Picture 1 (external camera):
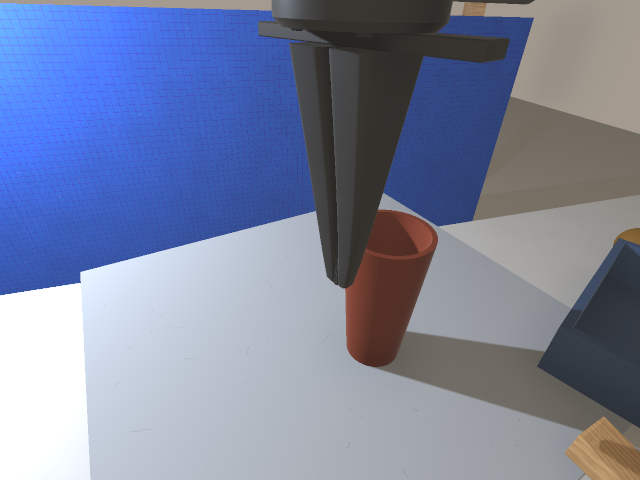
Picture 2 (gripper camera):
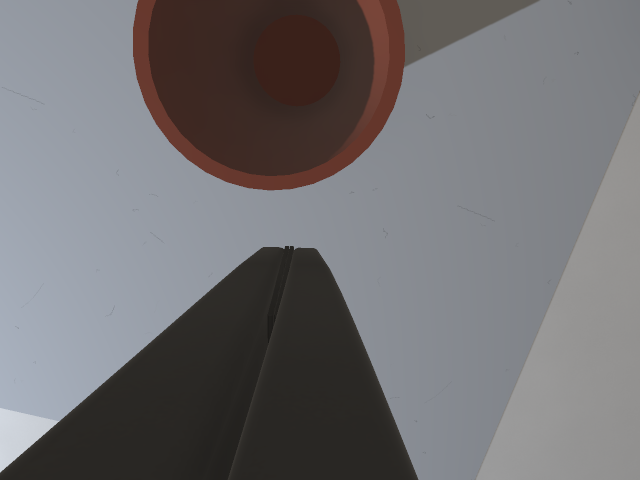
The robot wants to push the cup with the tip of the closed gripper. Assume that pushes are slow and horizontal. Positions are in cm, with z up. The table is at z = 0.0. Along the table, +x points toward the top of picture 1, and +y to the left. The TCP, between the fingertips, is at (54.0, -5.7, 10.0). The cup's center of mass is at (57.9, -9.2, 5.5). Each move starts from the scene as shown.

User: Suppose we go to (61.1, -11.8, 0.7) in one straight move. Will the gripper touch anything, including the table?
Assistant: Yes

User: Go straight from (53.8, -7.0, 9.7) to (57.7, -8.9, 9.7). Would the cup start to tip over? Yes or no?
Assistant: Yes
